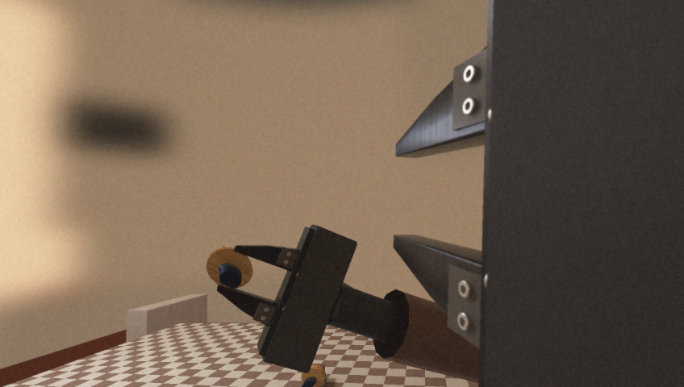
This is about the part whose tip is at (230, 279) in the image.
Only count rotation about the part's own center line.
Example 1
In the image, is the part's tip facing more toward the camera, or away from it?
Toward
